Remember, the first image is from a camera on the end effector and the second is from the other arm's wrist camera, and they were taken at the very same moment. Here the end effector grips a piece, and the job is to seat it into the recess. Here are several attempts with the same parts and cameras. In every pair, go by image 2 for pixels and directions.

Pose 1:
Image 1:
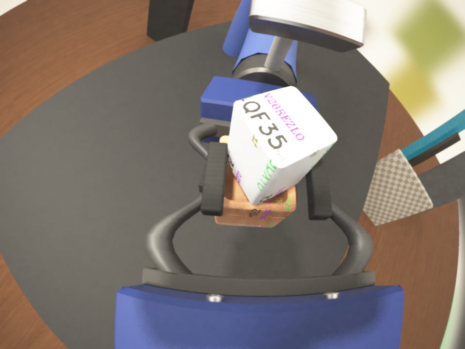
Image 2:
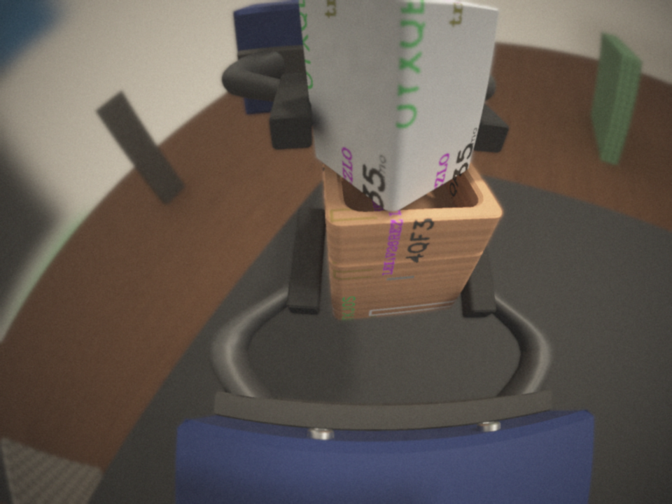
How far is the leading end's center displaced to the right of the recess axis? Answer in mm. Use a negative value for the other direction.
-2.5
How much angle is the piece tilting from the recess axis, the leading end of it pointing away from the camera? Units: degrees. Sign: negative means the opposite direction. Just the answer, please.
+1
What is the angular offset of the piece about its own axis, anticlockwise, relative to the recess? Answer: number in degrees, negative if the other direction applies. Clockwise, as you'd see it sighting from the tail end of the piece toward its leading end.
+32
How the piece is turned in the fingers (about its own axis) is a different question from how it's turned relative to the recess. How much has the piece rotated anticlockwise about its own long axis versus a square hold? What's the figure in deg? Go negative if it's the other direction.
+32
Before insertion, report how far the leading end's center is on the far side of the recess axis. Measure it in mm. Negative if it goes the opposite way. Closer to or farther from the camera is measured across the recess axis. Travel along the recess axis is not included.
-0.9
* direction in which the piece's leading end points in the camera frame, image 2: [0.05, 0.64, 0.77]

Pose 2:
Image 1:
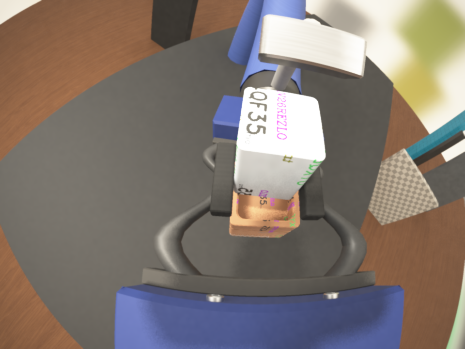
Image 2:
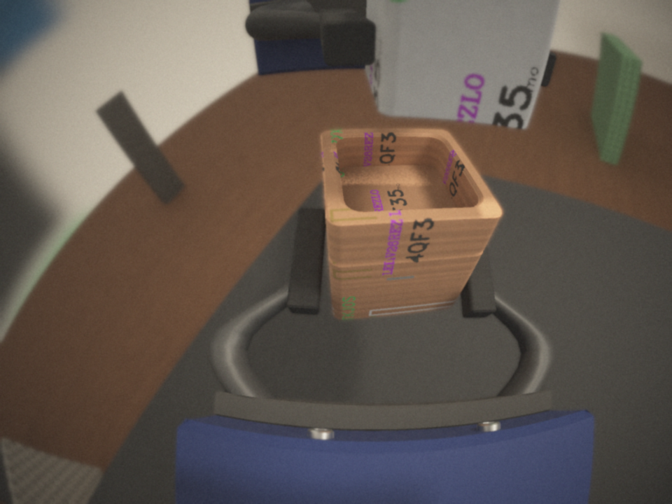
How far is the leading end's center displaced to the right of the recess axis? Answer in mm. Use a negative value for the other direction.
+5.2
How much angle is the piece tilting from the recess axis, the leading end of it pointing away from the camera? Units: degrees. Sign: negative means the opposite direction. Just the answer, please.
0
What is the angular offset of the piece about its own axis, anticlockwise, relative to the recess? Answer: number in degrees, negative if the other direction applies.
-4
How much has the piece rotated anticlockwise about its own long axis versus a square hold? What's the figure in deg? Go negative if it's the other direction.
-4
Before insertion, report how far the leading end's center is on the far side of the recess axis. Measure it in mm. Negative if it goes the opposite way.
-2.0
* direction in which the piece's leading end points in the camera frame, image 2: [0.01, 0.64, 0.77]

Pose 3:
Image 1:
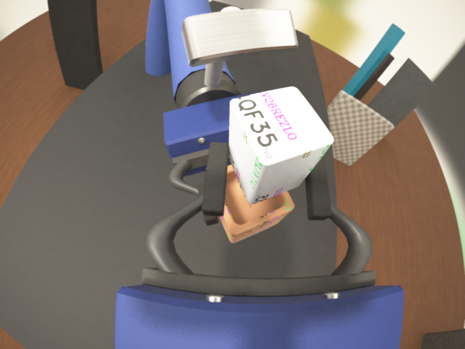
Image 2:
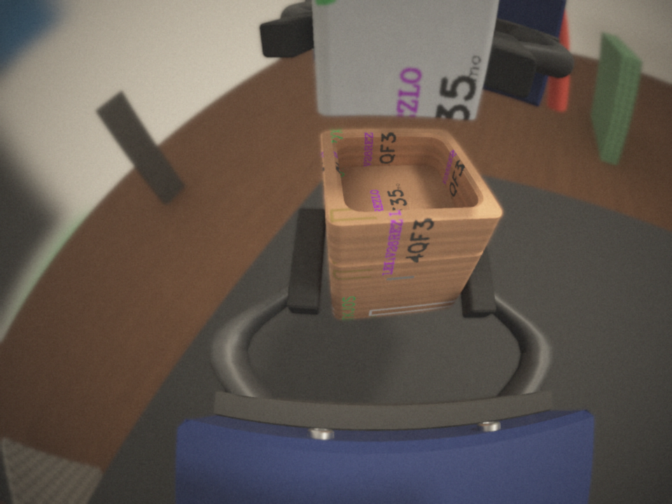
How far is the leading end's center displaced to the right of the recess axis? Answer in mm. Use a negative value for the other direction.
-4.8
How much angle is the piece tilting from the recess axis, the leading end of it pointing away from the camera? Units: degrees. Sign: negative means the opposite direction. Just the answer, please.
0
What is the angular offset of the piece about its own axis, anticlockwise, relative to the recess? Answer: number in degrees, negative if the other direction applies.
-2
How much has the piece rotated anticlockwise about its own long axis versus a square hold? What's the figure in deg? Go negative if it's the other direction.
+25
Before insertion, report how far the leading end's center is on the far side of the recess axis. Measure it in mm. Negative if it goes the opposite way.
-2.6
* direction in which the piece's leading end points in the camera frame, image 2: [0.01, 0.64, 0.77]

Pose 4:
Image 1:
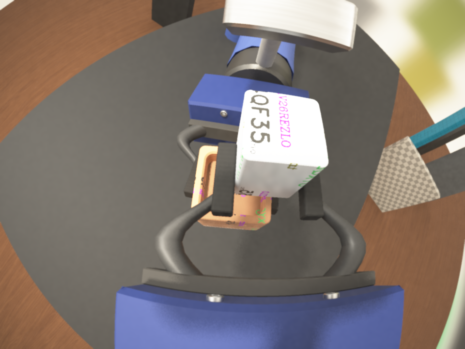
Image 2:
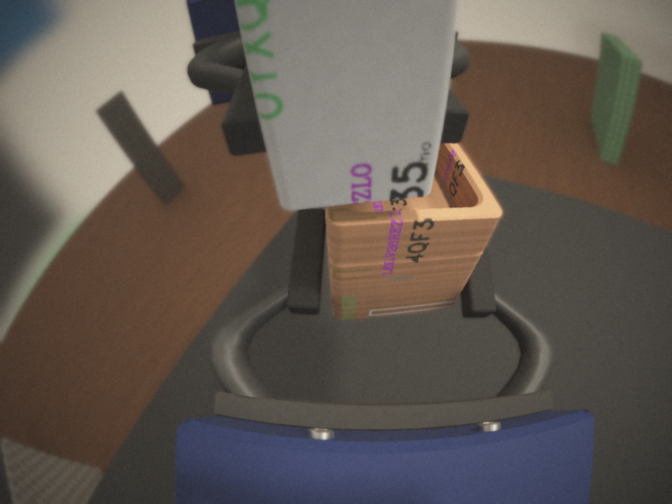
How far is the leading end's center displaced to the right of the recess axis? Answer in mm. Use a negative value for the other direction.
-11.7
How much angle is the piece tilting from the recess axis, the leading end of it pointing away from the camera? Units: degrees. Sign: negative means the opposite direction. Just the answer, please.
+2
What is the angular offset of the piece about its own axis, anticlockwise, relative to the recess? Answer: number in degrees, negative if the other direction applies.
+1
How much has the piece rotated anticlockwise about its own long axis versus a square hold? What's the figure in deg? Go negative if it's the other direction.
0
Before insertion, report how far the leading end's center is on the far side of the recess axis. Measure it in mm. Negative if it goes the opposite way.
-8.9
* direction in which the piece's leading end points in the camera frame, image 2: [0.05, 0.62, 0.78]

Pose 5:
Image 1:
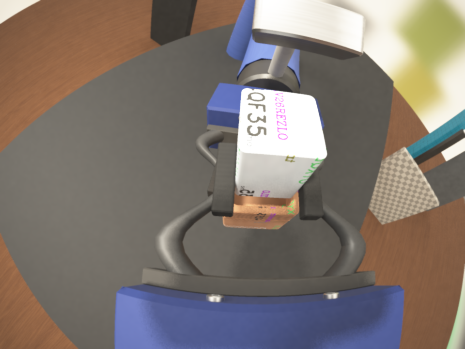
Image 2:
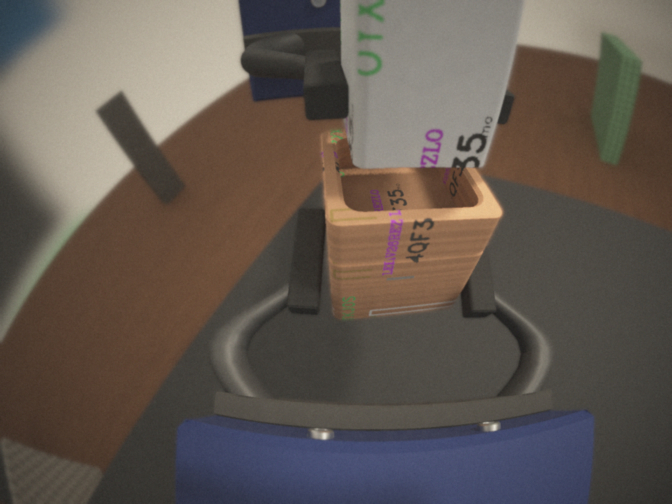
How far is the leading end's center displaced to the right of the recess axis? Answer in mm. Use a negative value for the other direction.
0.0
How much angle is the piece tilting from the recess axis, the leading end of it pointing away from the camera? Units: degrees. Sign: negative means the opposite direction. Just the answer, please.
0
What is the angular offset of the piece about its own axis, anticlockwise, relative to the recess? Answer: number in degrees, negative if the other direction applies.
0
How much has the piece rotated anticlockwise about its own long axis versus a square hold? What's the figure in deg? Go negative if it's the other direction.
0
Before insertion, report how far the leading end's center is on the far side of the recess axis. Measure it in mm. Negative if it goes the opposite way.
0.0
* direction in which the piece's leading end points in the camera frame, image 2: [0.01, 0.64, 0.77]

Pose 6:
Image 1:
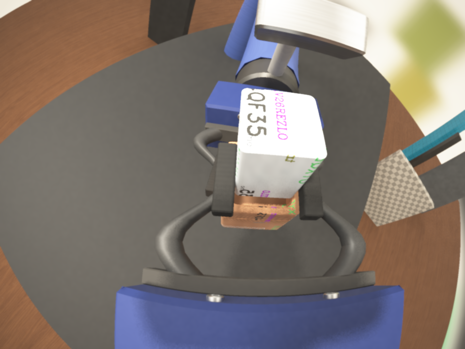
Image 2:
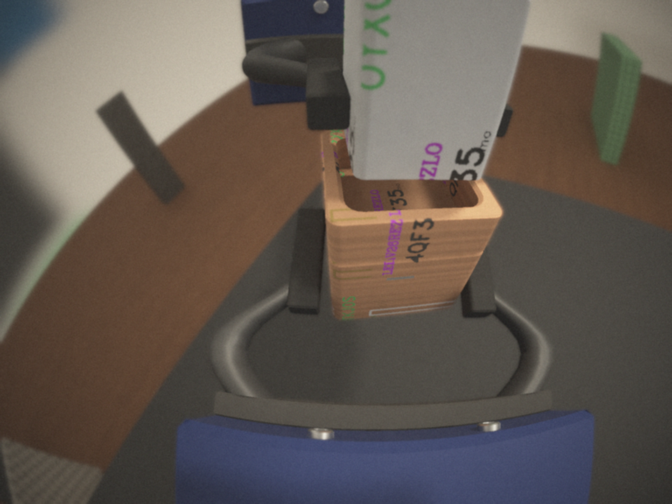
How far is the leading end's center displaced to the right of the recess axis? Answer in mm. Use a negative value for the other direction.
+0.2
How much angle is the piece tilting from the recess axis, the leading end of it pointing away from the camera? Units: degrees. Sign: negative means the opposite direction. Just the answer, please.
-1
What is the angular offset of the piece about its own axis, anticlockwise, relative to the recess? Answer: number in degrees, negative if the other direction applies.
0
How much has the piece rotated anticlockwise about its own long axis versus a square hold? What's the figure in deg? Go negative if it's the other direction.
0
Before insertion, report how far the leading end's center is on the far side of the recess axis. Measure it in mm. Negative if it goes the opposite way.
-0.5
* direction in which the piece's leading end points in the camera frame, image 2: [-0.01, 0.65, 0.76]
